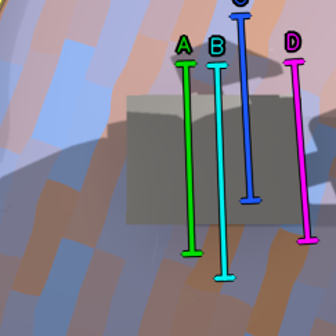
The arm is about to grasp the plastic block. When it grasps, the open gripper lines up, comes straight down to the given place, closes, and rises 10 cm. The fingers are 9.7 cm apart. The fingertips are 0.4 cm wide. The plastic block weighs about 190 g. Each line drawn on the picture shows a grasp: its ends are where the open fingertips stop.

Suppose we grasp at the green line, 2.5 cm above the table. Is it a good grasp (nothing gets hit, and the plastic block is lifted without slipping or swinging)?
Yes.
